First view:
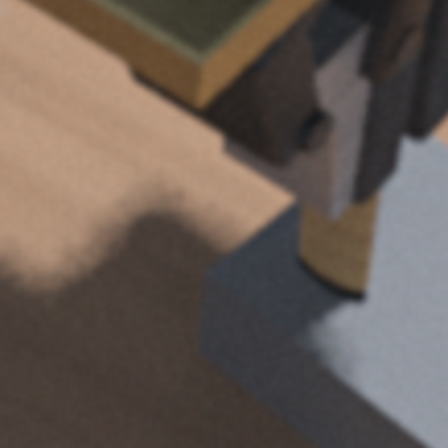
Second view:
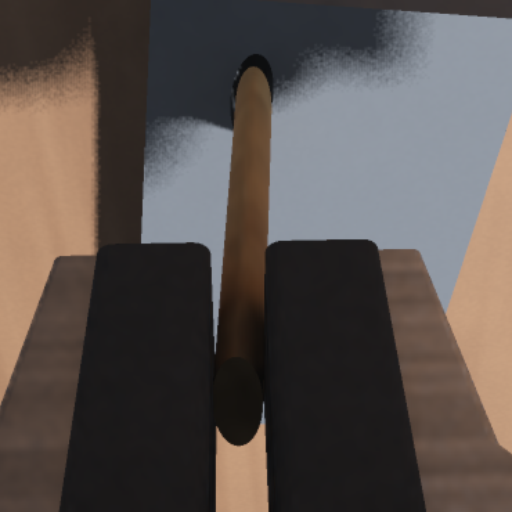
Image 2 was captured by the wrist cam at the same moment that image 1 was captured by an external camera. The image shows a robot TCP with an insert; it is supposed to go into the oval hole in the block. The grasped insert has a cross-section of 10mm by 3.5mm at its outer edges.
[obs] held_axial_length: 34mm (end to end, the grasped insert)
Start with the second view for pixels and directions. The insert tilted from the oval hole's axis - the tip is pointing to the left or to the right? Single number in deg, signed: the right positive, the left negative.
3
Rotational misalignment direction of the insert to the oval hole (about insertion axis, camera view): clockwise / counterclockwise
counterclockwise
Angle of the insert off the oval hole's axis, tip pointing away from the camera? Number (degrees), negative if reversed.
0
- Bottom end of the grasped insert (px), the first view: (333, 266)
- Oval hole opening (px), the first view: (332, 276)
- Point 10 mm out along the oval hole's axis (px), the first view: (340, 223)
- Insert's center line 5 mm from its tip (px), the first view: (336, 241)
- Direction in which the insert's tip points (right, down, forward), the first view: [-0.04, 0.61, 0.79]
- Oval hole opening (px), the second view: (251, 98)
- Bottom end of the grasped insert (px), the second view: (253, 108)
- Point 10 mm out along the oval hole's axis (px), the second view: (254, 164)
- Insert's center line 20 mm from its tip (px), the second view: (245, 259)
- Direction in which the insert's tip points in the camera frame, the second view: [0.04, -0.59, 0.81]
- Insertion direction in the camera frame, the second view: [-0.02, -0.59, 0.81]
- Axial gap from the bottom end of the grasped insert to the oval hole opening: 2 mm
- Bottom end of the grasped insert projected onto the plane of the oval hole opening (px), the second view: (253, 97)
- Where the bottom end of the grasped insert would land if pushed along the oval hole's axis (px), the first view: (332, 275)
